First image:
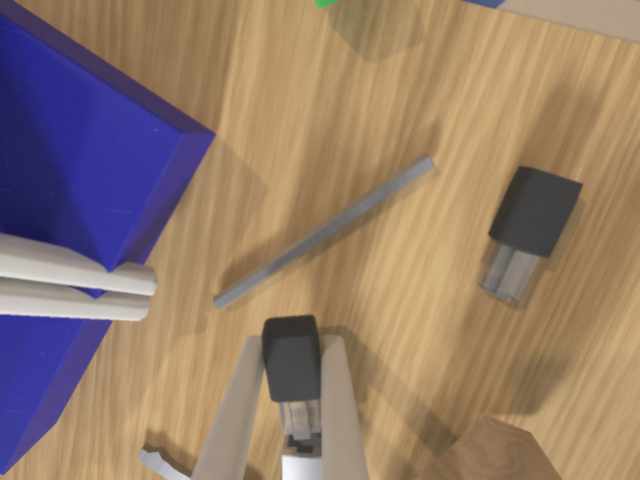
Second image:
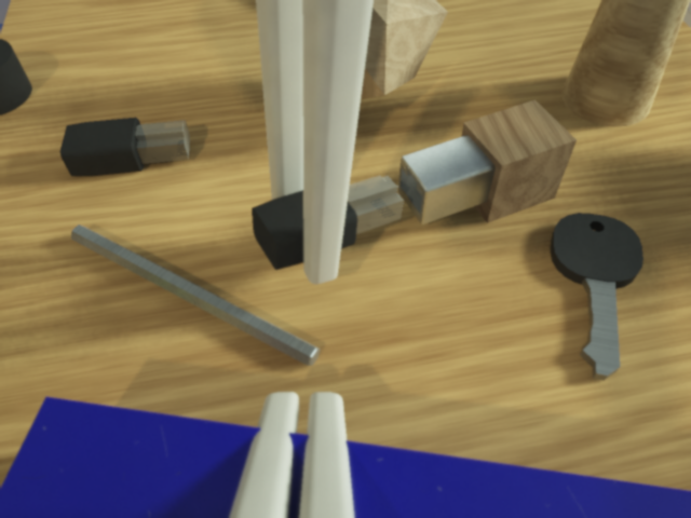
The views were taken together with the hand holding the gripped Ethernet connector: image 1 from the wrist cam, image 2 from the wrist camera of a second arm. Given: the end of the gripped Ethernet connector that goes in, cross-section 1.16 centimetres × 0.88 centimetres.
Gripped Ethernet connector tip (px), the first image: (302, 425)
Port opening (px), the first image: (306, 439)
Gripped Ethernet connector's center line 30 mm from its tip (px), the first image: (292, 347)
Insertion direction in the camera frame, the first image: [-0.01, 0.97, 0.25]
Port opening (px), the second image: (411, 191)
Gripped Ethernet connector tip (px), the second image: (390, 196)
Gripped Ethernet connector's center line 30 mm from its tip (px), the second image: (290, 229)
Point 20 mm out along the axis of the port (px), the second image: (345, 213)
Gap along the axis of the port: 7 mm
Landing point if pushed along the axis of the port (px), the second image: (413, 189)
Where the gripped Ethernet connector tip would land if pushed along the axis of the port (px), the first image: (302, 443)
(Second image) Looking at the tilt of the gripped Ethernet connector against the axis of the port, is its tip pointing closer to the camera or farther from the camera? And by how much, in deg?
Farther, 8.6°
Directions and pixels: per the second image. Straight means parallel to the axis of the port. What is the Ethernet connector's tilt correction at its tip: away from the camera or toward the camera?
The tip needs 8.6° toward the camera.
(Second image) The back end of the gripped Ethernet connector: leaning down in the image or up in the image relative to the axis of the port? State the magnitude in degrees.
Up, 0.5°
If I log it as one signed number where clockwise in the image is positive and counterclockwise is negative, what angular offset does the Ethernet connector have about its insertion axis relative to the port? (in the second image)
-3.6°
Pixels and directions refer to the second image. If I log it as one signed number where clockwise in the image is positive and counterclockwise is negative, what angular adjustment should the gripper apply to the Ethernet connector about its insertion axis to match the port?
3.6°
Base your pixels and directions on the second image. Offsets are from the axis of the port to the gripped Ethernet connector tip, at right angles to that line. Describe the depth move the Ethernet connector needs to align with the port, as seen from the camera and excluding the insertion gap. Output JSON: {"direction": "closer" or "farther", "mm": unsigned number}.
{"direction": "farther", "mm": 2}
